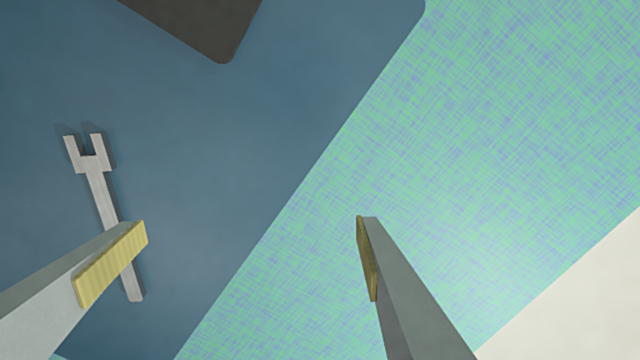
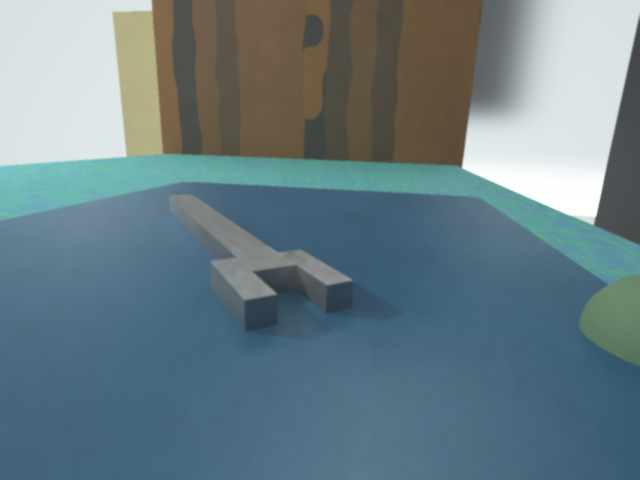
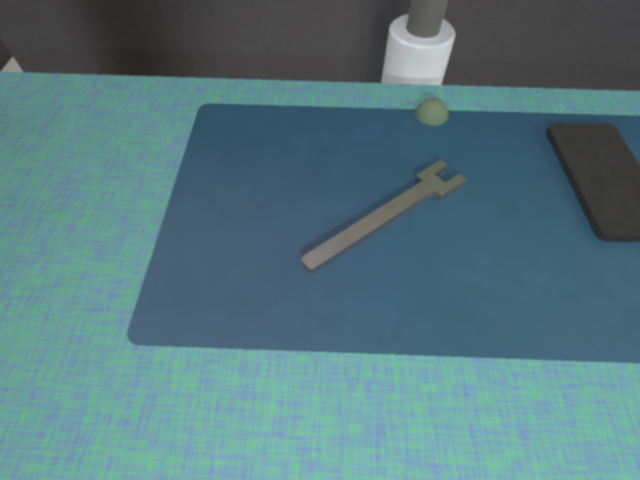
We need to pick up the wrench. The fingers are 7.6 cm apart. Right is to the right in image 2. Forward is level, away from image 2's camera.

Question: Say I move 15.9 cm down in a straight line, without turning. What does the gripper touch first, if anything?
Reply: Nothing
